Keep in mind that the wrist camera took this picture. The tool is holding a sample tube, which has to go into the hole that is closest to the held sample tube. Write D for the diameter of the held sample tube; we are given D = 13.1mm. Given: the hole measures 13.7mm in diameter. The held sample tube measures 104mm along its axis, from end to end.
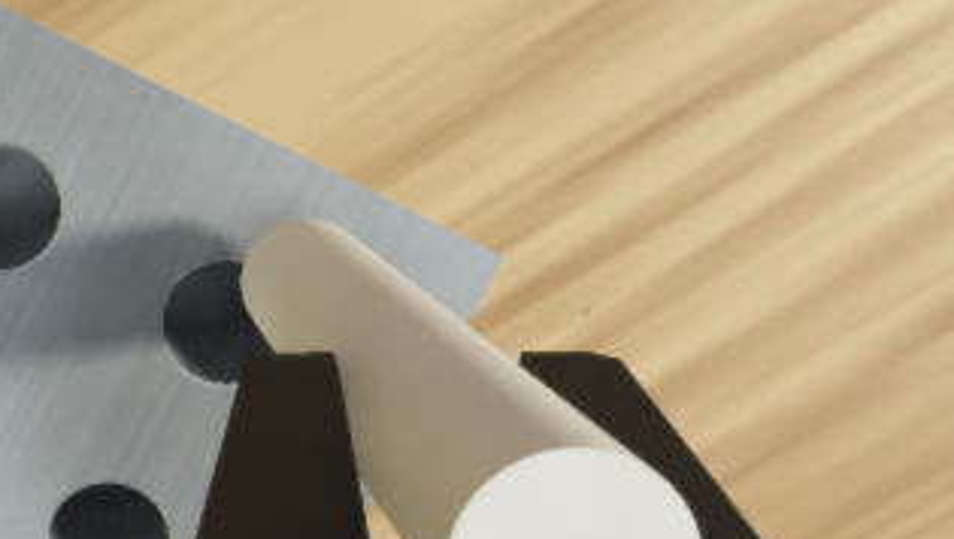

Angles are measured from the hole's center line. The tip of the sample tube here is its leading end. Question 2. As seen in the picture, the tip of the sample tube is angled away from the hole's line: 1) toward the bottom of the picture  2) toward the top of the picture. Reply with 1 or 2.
2

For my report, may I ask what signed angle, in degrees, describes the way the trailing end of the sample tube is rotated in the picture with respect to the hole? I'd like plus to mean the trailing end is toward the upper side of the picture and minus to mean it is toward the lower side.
-2°

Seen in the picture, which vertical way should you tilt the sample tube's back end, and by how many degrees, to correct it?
Up, 2°

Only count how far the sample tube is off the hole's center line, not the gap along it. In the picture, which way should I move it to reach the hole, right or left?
left

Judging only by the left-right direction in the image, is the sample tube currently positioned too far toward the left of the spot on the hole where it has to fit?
No

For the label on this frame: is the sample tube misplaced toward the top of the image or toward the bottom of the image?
Top

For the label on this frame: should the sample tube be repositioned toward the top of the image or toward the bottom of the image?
Bottom
